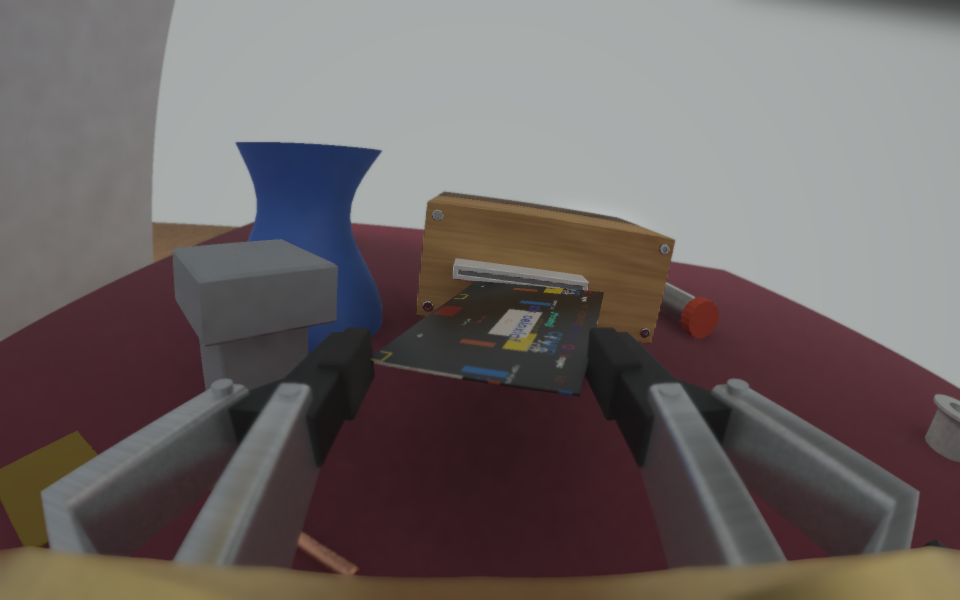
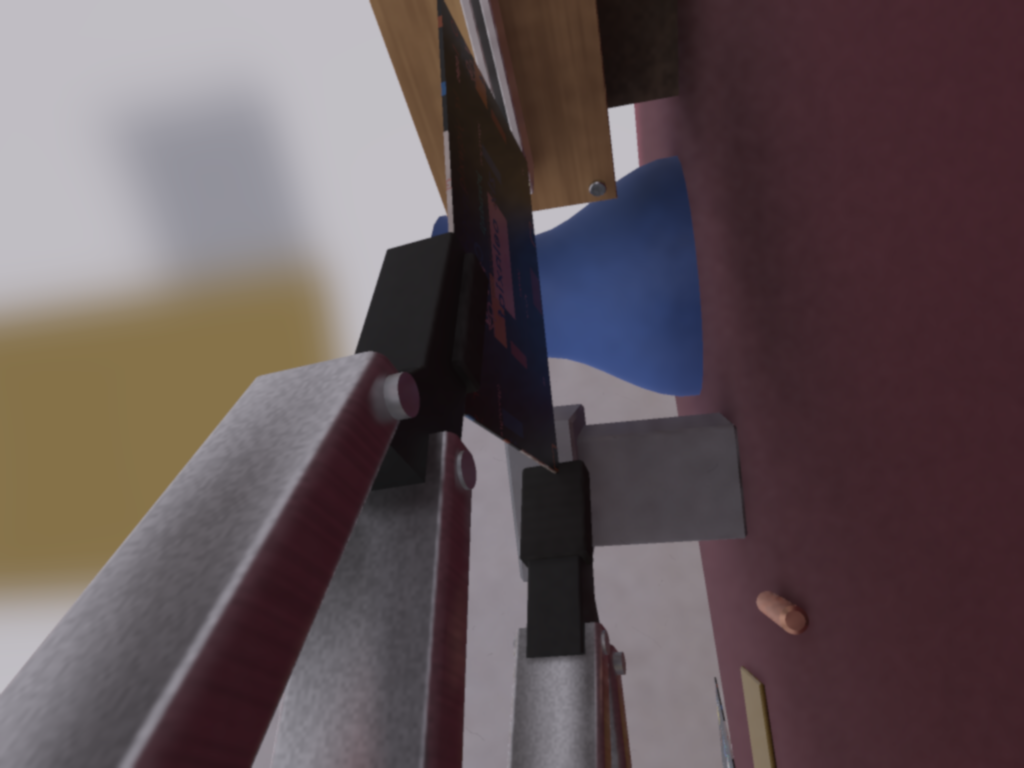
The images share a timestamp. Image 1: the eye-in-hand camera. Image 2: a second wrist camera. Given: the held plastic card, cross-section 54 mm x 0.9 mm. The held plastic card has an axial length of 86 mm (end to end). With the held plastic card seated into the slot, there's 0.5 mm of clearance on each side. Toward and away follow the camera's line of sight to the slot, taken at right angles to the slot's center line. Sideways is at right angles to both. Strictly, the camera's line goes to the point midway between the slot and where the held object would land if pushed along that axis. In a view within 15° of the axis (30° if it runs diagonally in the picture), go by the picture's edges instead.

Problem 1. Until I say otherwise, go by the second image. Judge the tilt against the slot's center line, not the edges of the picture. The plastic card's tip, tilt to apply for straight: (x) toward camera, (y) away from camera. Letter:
y
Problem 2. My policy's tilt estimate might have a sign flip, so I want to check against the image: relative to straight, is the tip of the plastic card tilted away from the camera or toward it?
The tip is tilted toward the camera.
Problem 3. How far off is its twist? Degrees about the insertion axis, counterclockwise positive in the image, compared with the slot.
+7.5
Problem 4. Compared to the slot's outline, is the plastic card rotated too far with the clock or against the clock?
against
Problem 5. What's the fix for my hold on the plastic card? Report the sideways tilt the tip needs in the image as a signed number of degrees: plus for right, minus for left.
8.4°
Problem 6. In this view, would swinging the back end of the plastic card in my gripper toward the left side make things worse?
No
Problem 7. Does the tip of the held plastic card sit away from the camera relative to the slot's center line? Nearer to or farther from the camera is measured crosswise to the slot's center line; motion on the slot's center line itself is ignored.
no
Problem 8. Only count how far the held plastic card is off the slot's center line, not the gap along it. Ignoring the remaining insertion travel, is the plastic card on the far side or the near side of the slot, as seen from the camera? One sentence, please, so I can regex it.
It is on the near side.
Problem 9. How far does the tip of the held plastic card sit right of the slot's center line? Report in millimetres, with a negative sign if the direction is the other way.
-2.3
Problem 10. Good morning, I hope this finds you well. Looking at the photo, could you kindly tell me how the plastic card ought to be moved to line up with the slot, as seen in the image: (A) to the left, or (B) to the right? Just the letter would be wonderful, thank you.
B
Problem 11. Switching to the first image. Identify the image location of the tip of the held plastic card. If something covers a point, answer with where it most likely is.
(538, 287)
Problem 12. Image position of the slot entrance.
(521, 280)
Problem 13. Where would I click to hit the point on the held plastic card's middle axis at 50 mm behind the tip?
(505, 327)
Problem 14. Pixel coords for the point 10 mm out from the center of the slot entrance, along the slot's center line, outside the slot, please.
(524, 286)
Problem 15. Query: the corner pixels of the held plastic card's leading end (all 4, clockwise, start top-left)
(479, 280), (600, 291), (600, 293), (479, 282)
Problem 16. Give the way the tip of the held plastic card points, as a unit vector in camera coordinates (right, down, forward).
[0.32, -0.27, 0.91]
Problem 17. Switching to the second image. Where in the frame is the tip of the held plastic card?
(489, 91)
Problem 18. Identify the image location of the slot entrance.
(498, 96)
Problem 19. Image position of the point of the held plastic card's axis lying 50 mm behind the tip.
(505, 280)
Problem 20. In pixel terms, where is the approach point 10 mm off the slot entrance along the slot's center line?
(496, 118)
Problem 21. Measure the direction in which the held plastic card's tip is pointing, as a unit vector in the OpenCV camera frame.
[-0.08, -0.94, 0.34]
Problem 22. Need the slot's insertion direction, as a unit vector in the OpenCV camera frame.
[0.03, -0.79, 0.61]
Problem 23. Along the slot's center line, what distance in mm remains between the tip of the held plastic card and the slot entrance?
8.8 mm
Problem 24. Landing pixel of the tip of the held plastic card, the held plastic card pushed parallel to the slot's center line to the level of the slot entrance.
(491, 72)
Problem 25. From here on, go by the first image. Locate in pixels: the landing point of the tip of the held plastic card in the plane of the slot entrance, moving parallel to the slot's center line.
(535, 281)
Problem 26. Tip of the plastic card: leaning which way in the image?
Right
